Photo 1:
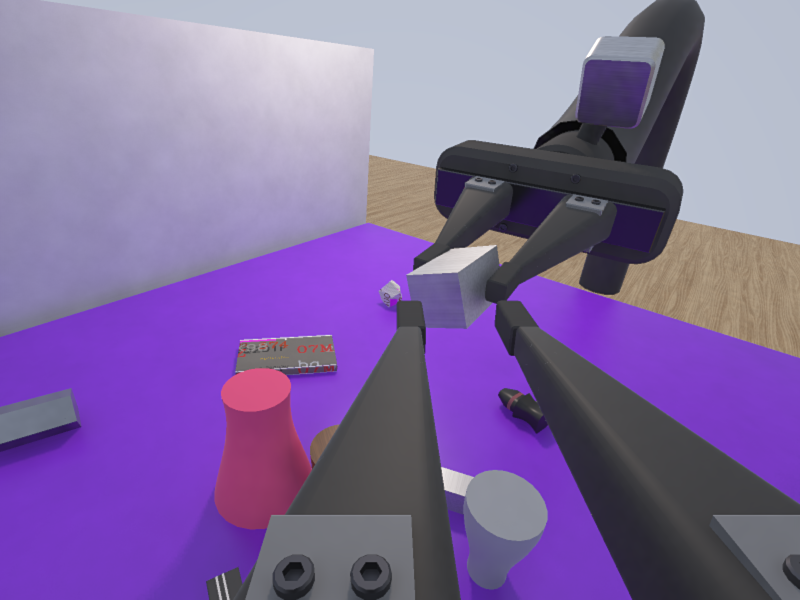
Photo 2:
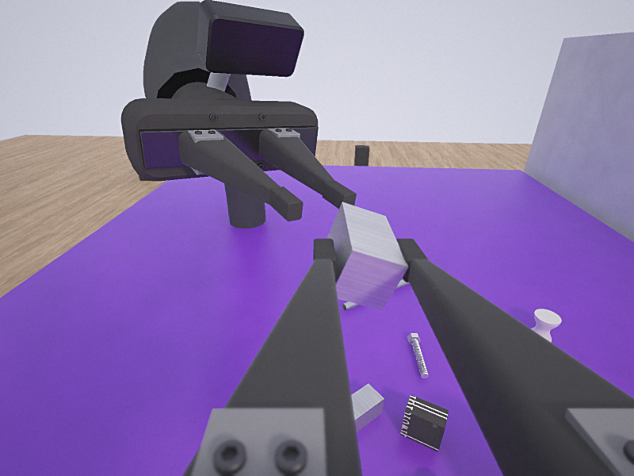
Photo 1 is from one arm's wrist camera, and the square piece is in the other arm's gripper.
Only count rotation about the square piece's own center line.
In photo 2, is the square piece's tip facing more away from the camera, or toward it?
away
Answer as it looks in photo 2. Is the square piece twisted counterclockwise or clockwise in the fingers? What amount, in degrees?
clockwise, 19 deg
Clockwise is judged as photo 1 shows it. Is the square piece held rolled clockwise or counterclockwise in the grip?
counterclockwise
